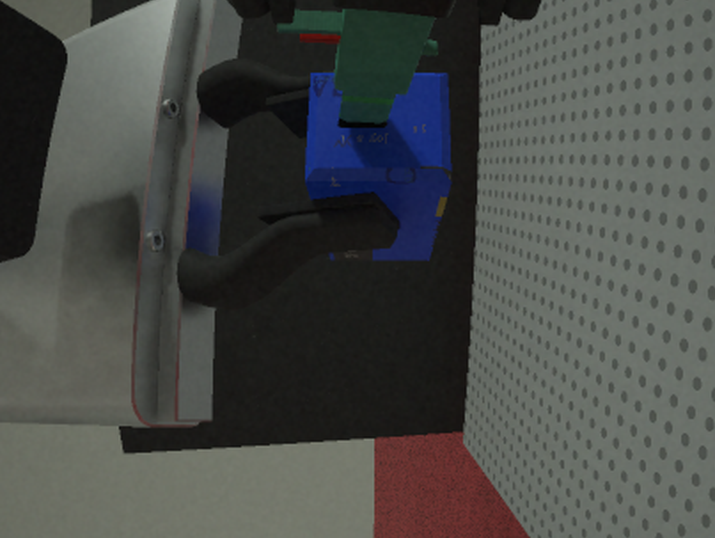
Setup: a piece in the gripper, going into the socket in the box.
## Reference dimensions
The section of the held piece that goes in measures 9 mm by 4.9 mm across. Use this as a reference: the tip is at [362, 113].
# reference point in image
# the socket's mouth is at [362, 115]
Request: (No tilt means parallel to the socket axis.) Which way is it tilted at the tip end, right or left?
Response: left

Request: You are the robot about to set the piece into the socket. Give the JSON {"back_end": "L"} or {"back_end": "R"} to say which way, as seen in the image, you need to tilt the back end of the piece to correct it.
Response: {"back_end": "L"}

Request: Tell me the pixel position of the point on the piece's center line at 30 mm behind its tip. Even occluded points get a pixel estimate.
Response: [386, 16]

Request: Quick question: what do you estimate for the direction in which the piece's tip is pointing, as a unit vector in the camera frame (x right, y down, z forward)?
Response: [-0.14, 0.01, 0.99]

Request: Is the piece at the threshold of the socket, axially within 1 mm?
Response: yes

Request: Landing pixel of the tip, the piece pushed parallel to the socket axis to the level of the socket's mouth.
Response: [362, 115]
